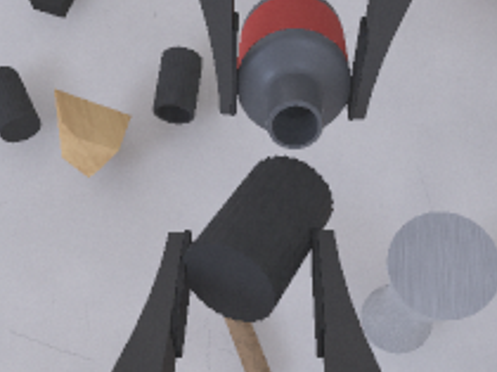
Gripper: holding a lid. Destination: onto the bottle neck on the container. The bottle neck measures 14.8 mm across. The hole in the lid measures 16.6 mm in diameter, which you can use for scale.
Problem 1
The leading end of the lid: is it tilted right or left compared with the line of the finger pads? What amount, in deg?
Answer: 24 degrees right
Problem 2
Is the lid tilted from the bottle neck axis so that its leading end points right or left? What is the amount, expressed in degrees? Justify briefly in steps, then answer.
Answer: Leading end at (290, 194)
30 mm back along its center line: (229, 280)
If it were straight, that would be at (293, 291)
The difference has a component of 63.5 px left
At about 5.13 px/mm, that's 63.5 / 5.13 = 12.4 mm
Its back end leans asin(12.4 / 30) = 24° that way, so its leading end points right
Answer: 24 degrees right
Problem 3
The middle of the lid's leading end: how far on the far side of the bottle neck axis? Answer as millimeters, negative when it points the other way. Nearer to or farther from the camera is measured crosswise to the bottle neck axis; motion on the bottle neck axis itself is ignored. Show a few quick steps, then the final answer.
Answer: Leading end at (290, 194), bottle neck at (295, 126)
Gap along the axis ≈ 30.6 mm
Pushed straight on, it lands at (288, 121)
Its miss has a component of 5.5 px toward the camera
Scale that way ≈ 3.32 px/mm
Offset = 5.5 / 3.32 = 1.7 mm
Answer: -1.7
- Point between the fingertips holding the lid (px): (251, 242)
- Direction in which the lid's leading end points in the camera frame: [0.45, -0.62, 0.65]
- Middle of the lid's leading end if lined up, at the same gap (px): (298, 200)
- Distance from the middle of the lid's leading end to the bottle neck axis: 2.4 mm
